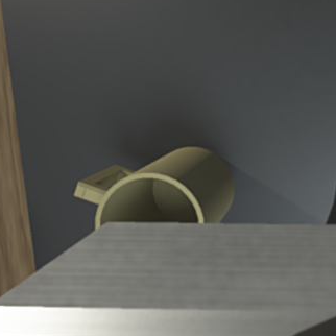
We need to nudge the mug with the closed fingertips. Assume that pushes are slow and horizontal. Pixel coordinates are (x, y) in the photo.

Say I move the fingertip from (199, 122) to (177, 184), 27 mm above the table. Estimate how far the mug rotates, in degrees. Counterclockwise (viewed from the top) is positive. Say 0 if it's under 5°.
0
